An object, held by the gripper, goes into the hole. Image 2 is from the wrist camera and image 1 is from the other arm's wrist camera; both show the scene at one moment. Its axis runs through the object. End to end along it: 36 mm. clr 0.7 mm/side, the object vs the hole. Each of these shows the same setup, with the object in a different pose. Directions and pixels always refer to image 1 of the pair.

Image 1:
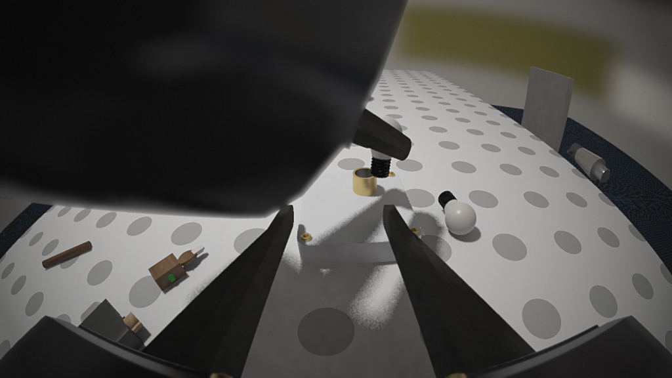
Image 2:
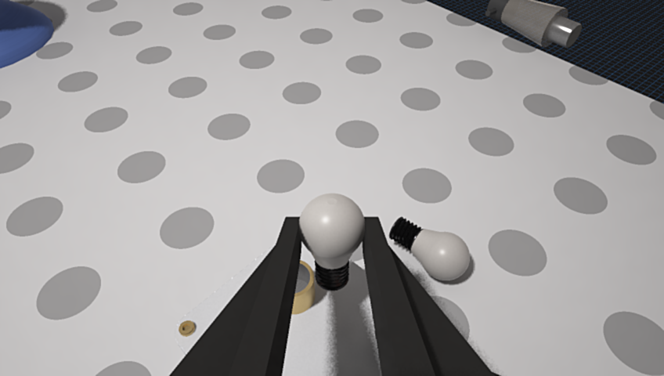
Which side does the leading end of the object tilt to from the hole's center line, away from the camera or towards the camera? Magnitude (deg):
6° towards
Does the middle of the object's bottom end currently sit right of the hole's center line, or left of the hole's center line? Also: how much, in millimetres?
9 mm right
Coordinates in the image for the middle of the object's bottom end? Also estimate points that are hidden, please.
(379, 174)
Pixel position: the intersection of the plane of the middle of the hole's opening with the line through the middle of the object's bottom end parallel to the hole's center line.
(378, 182)
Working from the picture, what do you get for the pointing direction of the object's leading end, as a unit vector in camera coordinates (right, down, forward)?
[-0.06, 0.89, 0.44]
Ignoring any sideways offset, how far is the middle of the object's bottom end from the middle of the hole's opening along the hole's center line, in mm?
6 mm

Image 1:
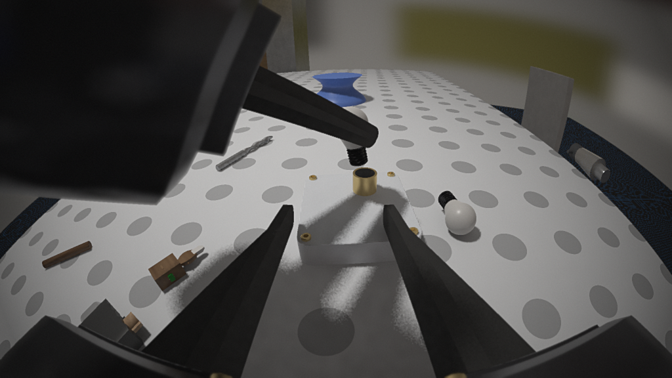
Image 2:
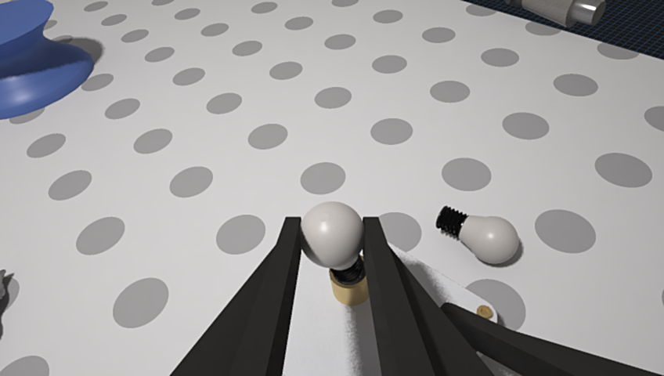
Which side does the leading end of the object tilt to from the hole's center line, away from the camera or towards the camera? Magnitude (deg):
1° away
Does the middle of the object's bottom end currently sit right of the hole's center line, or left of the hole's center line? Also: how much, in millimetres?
4 mm left
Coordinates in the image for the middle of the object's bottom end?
(359, 162)
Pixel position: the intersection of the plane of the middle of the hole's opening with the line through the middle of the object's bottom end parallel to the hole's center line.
(359, 176)
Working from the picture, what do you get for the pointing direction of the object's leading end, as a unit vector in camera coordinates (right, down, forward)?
[0.22, 0.83, 0.51]
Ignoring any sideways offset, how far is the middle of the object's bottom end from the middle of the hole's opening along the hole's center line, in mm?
10 mm

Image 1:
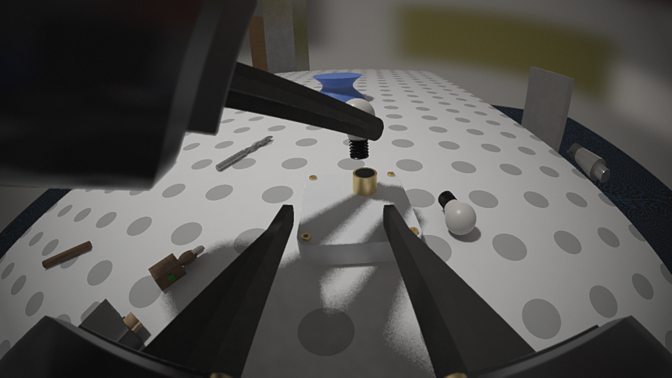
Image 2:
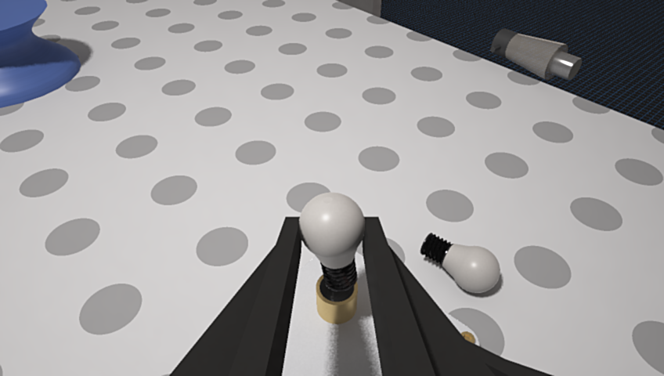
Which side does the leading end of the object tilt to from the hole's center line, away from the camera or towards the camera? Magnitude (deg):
8° towards
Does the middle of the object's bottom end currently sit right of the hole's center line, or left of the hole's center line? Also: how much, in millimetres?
4 mm left
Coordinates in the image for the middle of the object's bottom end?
(359, 157)
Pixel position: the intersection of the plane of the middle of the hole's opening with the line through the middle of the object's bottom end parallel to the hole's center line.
(359, 177)
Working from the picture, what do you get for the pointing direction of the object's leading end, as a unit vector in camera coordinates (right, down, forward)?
[0.07, 0.92, 0.39]
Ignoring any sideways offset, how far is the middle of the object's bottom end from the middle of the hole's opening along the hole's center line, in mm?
14 mm
